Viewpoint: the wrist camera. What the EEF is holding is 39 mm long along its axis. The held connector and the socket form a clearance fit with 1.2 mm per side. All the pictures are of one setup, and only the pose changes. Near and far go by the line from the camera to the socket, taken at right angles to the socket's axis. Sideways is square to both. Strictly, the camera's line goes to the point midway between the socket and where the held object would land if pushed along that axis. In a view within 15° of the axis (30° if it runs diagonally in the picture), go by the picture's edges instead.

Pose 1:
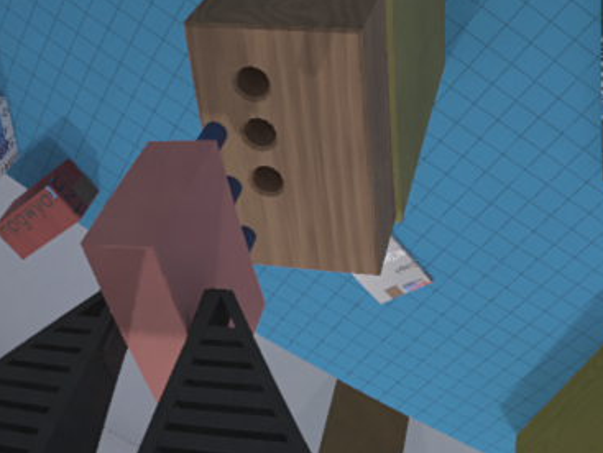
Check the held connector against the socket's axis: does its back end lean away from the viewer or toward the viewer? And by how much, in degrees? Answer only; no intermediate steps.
0°
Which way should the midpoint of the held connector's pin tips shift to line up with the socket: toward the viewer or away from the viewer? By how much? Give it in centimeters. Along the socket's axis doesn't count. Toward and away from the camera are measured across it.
away, 0.02 cm
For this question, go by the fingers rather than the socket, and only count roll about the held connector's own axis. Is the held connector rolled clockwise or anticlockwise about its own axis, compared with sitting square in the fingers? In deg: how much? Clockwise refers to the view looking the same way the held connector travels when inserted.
0°

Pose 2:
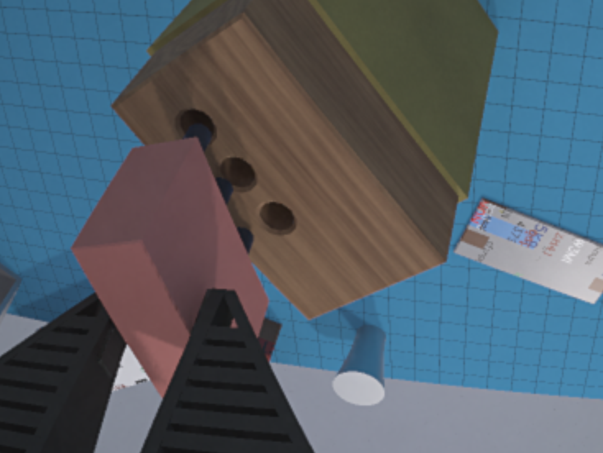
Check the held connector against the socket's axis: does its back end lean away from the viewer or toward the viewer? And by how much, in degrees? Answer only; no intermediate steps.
toward, 3°
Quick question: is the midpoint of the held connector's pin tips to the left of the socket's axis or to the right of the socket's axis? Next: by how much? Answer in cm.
left, 0.13 cm
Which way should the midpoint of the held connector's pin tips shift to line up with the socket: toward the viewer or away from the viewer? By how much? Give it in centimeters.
toward, 0.35 cm
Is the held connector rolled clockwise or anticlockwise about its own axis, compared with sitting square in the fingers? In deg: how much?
anticlockwise, 7°

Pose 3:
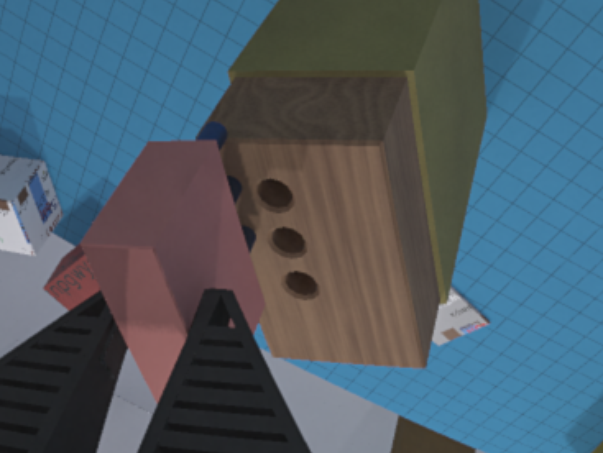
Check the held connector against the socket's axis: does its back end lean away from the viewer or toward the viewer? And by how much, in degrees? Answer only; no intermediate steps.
toward, 3°
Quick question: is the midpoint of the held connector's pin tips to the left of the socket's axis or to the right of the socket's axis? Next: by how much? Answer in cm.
left, 1.48 cm
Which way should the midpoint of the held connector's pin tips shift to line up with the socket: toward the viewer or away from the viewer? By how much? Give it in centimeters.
away, 0.79 cm
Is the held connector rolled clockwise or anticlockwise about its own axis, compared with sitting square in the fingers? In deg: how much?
0°

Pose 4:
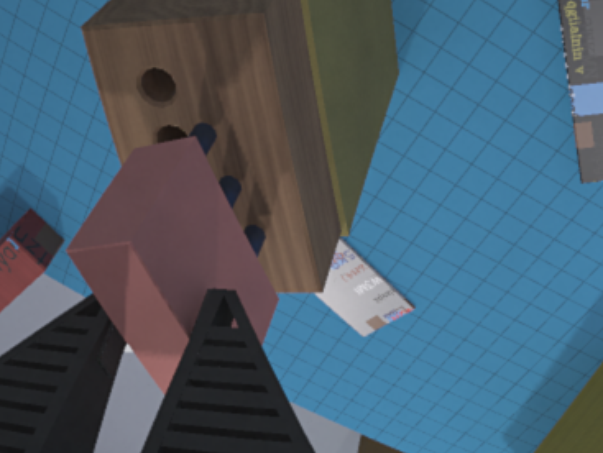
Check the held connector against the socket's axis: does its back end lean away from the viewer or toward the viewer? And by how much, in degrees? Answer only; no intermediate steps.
away, 3°
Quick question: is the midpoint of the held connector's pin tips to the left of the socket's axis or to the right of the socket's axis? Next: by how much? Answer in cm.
right, 1.38 cm
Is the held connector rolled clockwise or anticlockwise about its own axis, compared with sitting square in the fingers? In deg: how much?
anticlockwise, 11°

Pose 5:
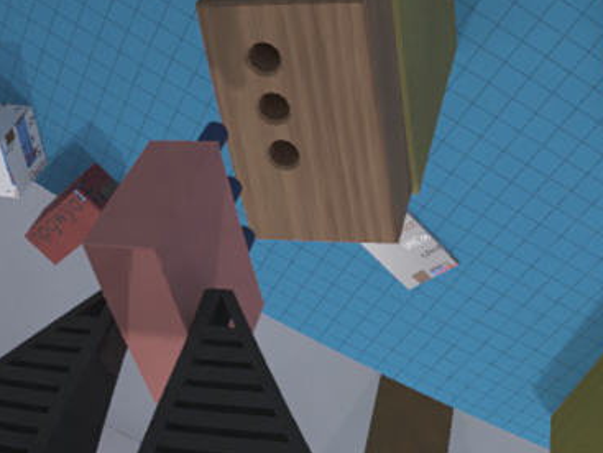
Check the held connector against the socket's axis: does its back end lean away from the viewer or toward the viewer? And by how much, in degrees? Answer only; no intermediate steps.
0°
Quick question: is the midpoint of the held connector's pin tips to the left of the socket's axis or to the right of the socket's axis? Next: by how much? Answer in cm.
0.00 cm
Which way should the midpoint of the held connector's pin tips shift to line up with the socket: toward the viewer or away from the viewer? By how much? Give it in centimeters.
toward, 0.09 cm
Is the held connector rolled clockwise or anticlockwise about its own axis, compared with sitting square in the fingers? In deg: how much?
clockwise, 1°

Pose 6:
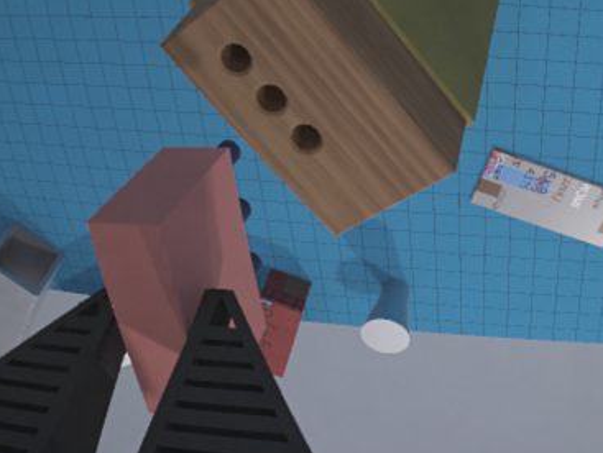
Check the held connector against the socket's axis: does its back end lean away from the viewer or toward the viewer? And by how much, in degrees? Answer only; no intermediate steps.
toward, 7°
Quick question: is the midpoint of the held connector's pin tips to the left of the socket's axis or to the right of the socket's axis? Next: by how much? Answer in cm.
right, 0.51 cm
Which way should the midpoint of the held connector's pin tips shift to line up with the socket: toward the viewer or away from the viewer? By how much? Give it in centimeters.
toward, 0.32 cm
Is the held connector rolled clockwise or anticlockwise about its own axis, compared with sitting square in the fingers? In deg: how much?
0°

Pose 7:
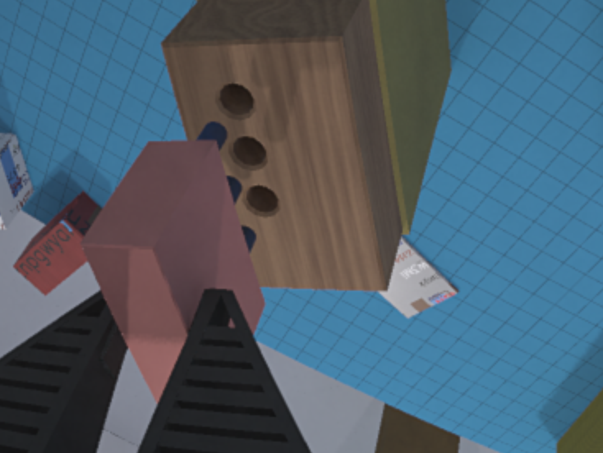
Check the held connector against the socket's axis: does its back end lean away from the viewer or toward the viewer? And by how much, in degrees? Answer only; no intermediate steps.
0°
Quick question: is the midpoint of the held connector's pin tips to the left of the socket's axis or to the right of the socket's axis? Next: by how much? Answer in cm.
0.00 cm
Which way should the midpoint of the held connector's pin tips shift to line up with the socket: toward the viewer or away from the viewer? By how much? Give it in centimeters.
0.00 cm
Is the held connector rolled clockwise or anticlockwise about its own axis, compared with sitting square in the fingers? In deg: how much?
0°

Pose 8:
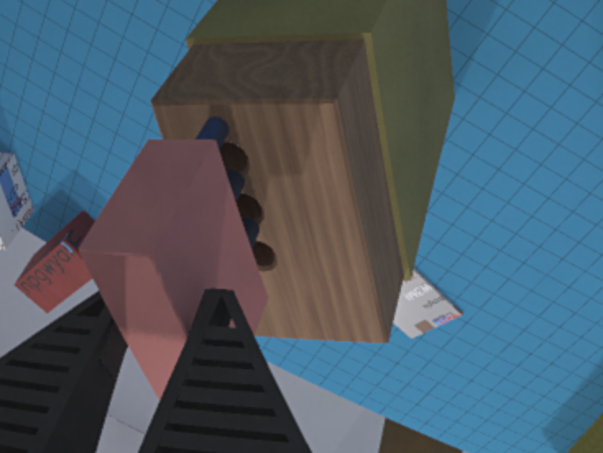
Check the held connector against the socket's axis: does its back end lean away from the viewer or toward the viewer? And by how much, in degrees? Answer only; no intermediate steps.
away, 2°
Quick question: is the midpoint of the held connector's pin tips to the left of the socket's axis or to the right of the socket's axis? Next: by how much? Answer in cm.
left, 0.45 cm
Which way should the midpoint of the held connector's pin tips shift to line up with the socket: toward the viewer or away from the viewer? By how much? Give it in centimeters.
away, 0.66 cm
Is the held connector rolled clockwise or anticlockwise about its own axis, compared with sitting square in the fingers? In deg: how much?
0°
